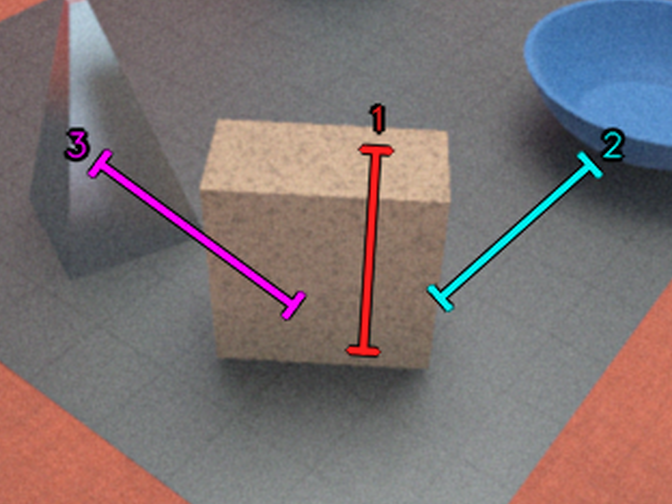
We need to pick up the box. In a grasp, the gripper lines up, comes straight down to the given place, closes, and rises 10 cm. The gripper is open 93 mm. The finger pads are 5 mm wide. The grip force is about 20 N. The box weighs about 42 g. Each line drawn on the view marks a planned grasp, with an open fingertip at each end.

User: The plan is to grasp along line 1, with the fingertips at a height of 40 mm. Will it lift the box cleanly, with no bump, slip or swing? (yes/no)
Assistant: yes
